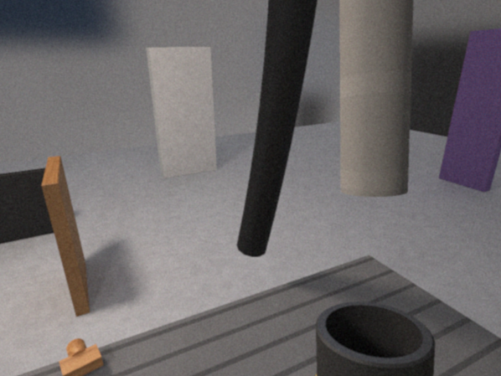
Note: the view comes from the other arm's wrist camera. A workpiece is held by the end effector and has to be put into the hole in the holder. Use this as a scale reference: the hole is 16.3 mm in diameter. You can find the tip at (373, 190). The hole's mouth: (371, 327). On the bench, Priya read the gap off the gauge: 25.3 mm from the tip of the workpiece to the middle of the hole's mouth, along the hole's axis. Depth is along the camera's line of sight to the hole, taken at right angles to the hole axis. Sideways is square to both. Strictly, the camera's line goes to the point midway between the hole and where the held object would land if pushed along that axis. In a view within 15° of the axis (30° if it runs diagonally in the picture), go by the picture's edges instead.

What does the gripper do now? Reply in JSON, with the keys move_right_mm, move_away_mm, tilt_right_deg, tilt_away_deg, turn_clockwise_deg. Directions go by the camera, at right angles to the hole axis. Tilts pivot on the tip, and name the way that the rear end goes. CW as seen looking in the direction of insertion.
{"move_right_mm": 0.0, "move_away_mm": 0.0, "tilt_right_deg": 0, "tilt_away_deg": 0, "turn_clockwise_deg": 0}
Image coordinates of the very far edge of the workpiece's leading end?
(373, 185)
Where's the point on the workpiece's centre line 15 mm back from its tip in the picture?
(374, 98)
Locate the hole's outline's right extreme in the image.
(422, 335)
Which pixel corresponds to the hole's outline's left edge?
(325, 320)
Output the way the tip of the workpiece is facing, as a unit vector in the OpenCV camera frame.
[0.06, 0.98, 0.17]
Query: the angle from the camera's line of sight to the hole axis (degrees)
59
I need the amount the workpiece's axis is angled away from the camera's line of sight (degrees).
80
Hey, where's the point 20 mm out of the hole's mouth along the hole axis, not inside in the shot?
(372, 221)
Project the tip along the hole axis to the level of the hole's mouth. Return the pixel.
(371, 327)
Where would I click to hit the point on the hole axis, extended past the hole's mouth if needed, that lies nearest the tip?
(373, 190)
